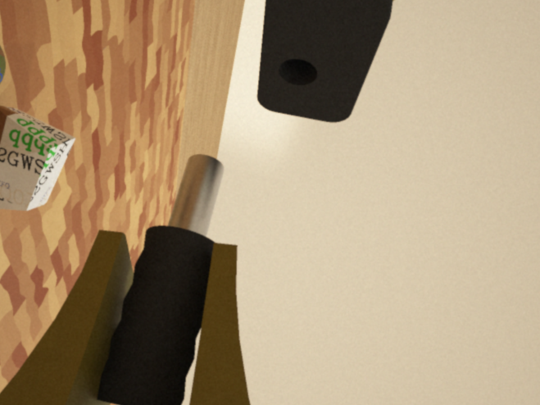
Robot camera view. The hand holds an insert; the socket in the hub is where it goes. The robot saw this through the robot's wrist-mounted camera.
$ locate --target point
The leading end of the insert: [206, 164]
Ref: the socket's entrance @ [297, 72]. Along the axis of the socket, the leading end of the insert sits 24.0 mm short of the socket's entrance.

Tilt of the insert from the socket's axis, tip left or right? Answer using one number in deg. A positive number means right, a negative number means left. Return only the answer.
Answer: 1

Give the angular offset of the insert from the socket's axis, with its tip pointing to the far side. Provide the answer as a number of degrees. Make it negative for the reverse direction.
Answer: 2

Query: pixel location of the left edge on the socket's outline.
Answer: [278, 68]

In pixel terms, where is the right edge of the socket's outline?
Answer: [316, 77]

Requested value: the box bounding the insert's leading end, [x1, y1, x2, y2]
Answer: [187, 153, 224, 174]

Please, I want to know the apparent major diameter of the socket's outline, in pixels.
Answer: 39 px

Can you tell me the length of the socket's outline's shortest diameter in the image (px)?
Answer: 26 px

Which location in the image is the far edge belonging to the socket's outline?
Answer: [293, 84]

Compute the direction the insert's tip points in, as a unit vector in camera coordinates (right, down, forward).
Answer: [0.22, -0.90, 0.39]

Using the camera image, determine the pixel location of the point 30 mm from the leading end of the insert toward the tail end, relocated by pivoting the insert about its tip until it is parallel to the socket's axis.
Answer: [161, 335]

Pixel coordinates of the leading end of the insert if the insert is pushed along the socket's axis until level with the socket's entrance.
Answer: [234, 55]
